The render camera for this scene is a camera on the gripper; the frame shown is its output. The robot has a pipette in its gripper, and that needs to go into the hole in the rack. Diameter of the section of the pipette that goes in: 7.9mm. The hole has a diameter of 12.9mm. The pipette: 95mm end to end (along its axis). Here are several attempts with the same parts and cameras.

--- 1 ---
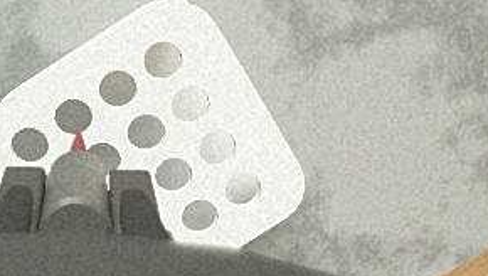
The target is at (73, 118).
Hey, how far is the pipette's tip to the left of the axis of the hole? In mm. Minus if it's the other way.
-2.0
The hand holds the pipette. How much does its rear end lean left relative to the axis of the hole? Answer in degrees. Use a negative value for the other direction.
0
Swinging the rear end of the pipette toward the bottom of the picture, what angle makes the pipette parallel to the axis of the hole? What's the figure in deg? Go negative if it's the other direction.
0
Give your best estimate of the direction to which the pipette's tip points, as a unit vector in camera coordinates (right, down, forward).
[0.00, -0.21, 0.98]

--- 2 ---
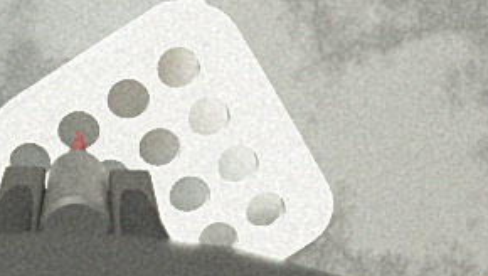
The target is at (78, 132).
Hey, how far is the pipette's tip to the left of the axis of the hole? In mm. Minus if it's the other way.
0.0
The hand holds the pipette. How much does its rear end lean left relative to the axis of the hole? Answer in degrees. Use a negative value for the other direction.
0
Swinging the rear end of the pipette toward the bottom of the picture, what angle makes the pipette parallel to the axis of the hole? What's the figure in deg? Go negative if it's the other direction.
0
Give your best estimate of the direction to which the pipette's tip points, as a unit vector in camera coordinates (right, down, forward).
[0.00, -0.21, 0.98]

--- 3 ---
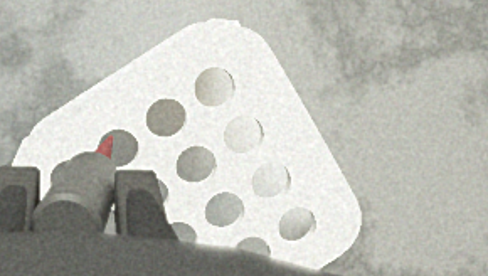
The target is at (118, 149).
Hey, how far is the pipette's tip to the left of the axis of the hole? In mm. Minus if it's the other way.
2.6
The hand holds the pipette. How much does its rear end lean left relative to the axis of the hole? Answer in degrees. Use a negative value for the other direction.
7
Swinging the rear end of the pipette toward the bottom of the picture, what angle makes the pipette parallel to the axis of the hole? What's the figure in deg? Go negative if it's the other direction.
0
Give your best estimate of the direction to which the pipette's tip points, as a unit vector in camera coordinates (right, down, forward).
[0.12, -0.19, 0.97]

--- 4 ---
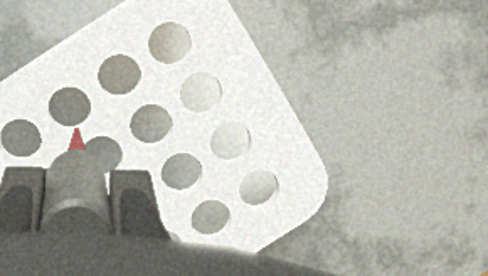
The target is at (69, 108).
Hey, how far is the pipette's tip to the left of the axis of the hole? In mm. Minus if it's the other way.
-2.2
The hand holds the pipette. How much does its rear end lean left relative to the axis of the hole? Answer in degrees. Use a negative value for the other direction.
0
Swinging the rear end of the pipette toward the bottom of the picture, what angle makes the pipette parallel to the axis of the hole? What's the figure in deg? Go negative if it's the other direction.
-1
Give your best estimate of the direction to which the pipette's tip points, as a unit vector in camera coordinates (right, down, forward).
[-0.01, -0.23, 0.97]

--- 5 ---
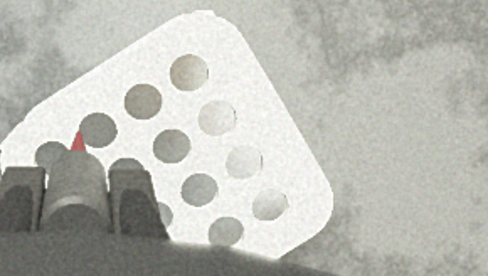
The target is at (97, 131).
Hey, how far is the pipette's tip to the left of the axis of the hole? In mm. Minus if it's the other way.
5.0
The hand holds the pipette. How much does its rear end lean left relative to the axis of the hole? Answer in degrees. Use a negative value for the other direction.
-3
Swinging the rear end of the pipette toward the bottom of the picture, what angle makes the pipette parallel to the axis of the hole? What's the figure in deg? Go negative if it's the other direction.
-2
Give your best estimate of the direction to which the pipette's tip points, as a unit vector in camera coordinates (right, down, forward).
[0.00, -0.21, 0.98]
